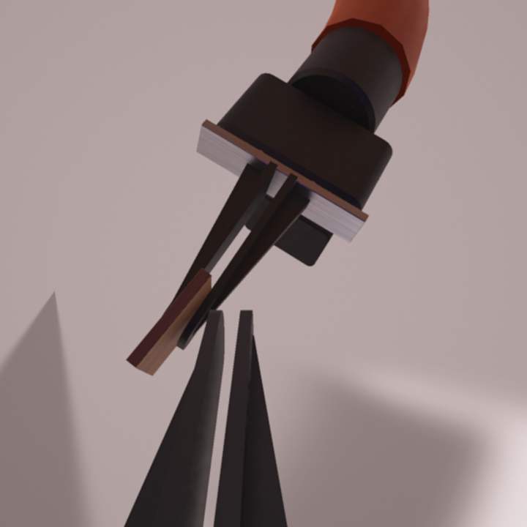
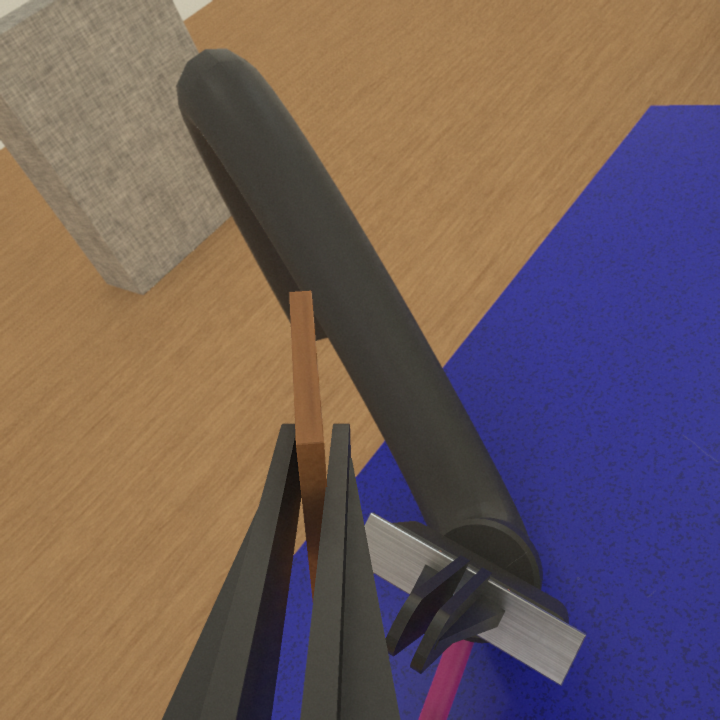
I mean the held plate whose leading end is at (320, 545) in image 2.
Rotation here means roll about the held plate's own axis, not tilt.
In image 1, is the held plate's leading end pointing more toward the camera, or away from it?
toward
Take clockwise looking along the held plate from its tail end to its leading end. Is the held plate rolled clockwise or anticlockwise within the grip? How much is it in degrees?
6° anticlockwise
